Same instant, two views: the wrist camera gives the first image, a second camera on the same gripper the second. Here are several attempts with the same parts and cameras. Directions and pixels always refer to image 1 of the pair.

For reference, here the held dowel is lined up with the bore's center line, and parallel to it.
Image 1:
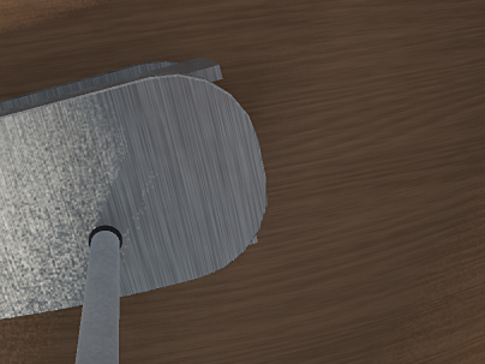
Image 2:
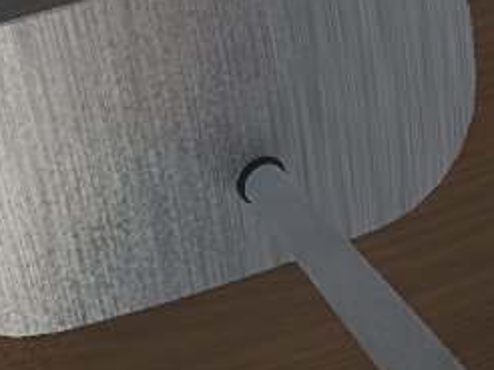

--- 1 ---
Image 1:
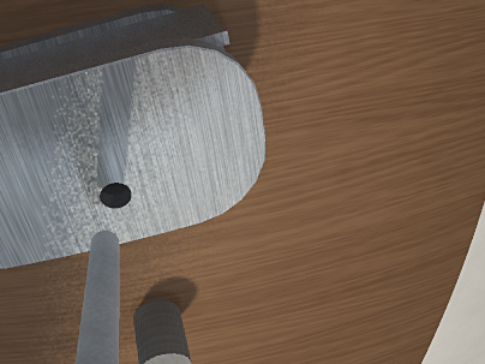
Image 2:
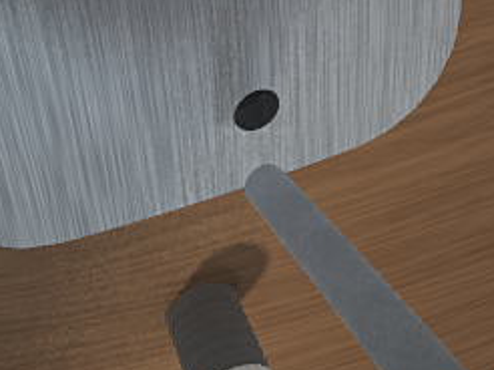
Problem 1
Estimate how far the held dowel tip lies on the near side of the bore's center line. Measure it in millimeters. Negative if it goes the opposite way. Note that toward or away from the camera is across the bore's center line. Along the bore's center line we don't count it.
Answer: -3.0

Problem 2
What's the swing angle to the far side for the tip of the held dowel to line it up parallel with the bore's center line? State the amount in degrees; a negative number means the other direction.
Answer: -16.5
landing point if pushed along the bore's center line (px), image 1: (102, 208)
